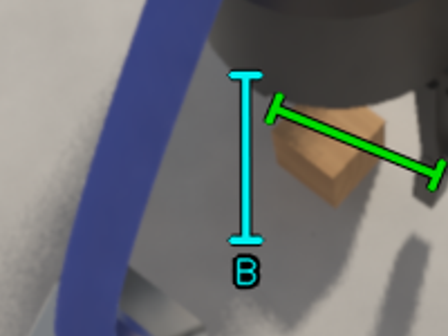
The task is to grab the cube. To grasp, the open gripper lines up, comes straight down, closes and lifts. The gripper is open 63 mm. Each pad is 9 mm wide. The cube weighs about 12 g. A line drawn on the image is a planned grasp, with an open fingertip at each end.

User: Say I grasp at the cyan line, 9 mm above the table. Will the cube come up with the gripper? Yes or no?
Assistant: No
